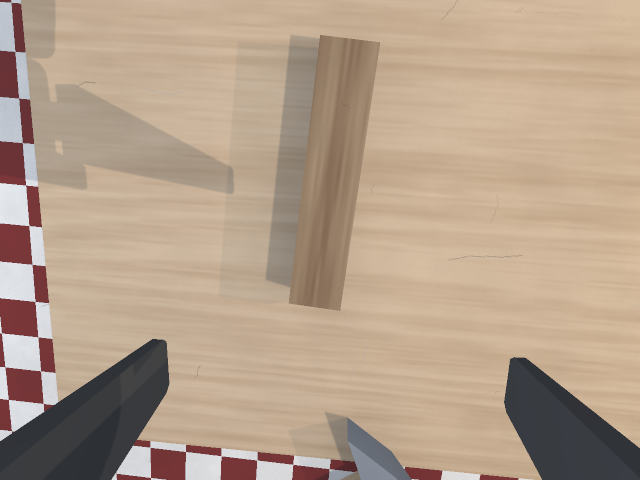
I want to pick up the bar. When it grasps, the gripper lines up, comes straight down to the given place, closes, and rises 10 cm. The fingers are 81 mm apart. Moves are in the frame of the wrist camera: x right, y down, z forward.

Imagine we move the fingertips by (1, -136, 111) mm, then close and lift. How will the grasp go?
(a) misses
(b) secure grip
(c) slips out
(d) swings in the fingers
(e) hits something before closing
b

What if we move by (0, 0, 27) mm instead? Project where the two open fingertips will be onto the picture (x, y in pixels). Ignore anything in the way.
(201, 335) and (463, 348)

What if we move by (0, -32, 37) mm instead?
(210, 235) and (453, 244)
